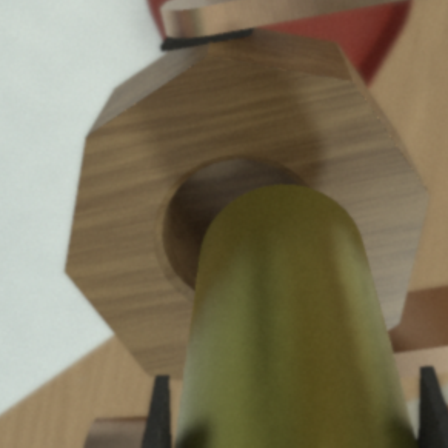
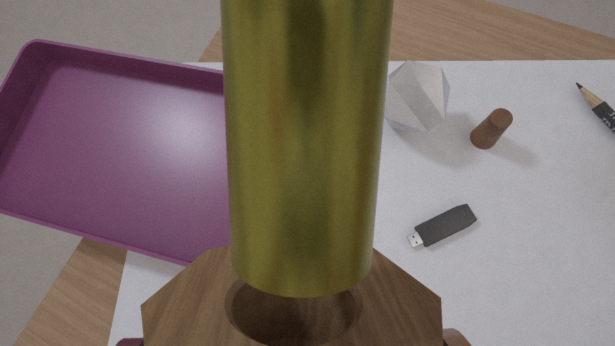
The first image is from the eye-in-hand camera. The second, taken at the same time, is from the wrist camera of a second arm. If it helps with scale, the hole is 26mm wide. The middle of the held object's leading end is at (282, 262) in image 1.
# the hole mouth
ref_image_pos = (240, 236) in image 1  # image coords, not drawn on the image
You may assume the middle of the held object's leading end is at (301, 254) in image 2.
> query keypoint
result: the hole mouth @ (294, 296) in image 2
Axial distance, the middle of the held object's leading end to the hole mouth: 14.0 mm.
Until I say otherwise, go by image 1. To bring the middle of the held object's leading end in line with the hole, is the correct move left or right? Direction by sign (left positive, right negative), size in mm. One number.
7
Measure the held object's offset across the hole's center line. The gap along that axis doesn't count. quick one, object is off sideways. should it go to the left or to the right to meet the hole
to the left
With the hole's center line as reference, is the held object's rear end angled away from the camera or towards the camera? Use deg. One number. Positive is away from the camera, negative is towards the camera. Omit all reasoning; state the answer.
0
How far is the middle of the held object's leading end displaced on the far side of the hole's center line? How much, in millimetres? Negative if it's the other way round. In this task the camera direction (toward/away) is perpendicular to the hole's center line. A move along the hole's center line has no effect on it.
-2
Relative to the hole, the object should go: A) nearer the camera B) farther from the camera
B
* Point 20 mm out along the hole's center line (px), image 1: (237, 297)
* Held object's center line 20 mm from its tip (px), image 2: (303, 146)
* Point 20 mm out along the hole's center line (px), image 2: (295, 208)
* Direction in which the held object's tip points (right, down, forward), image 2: [-0.02, 0.96, 0.29]
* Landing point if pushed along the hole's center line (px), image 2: (300, 319)
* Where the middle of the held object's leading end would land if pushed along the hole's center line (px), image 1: (280, 222)
